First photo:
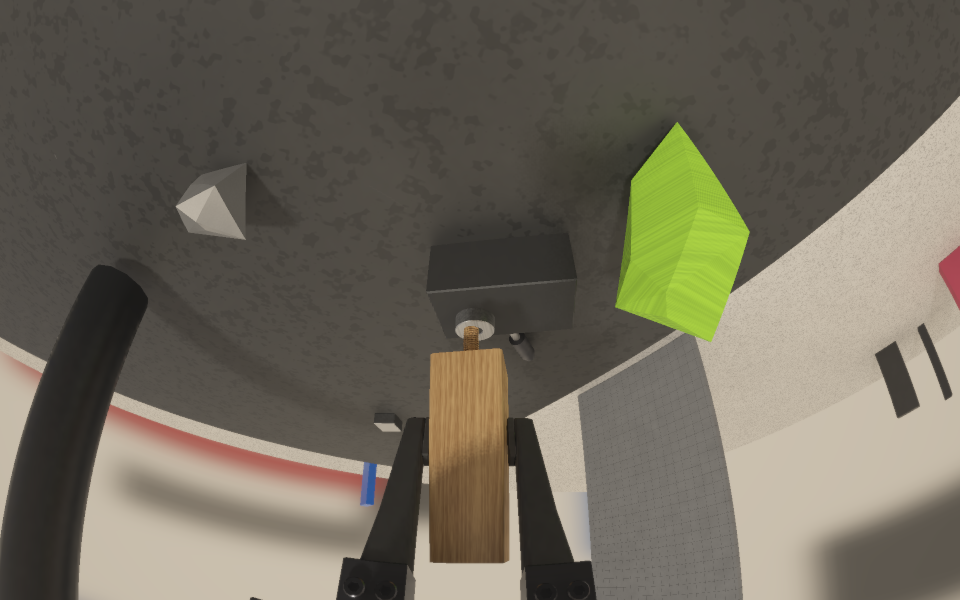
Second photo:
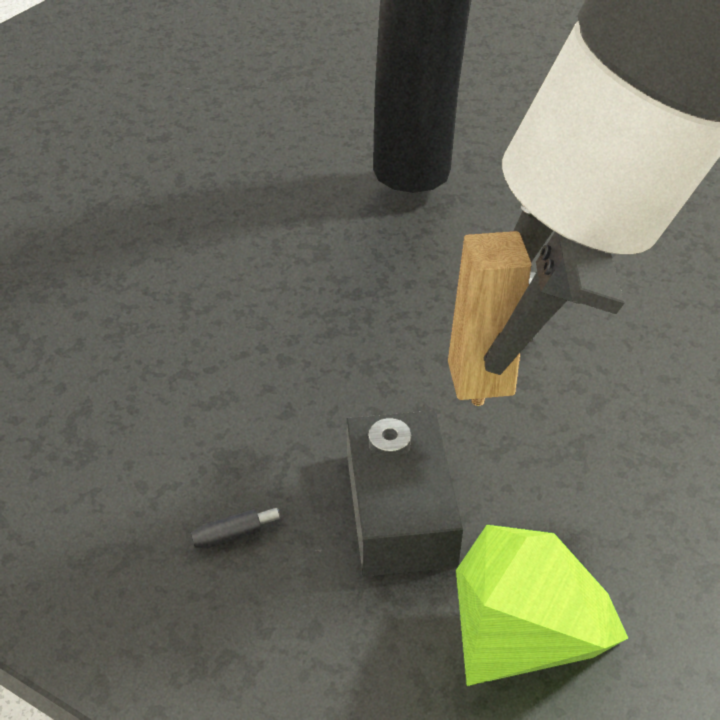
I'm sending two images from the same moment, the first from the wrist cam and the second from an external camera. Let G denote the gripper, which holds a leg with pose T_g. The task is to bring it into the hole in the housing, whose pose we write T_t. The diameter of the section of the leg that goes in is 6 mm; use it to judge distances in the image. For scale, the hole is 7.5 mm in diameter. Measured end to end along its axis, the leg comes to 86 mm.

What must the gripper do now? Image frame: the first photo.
Move the leg 1.7 mm to the right and 39.1 mm away from the viewer. Then slide it straight in.
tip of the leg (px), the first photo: [471, 329]
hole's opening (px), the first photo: [474, 331]
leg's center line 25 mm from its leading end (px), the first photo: [471, 388]
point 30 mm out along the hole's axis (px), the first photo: [474, 386]
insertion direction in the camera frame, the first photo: [0.00, -0.81, 0.58]
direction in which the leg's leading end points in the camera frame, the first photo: [-0.01, -0.81, 0.58]
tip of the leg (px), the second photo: [477, 401]
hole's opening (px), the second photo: [389, 433]
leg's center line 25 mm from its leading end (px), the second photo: [482, 362]
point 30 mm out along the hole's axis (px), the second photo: [391, 389]
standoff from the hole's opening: 22.7 mm
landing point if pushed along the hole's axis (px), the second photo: [473, 434]
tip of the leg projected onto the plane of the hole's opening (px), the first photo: [471, 283]
